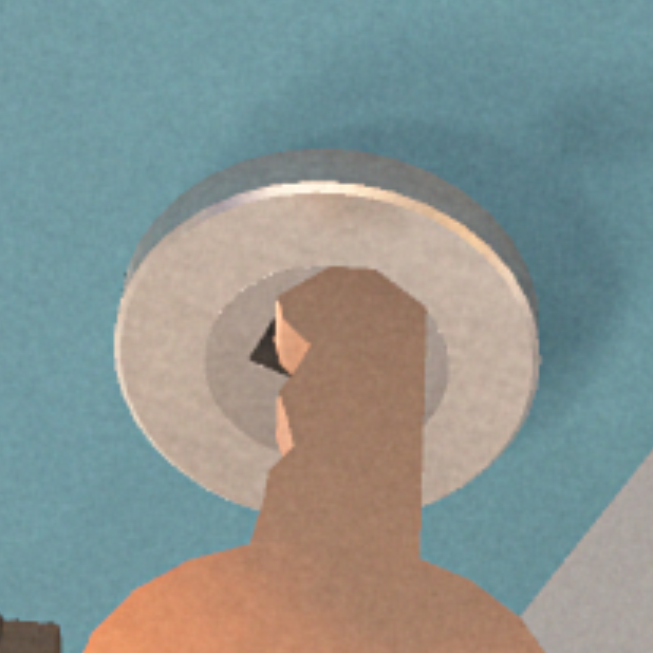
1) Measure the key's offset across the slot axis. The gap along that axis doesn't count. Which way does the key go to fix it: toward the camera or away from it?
Away from the camera, 8 mm.
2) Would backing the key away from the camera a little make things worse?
No
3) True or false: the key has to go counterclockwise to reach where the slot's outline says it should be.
False.
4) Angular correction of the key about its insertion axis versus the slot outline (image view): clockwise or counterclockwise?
clockwise
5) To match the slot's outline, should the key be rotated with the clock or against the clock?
with
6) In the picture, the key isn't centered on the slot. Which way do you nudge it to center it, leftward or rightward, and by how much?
Leftward, 1 mm
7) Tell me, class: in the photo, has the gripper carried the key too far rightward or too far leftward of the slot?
It has carried it too far rightward.
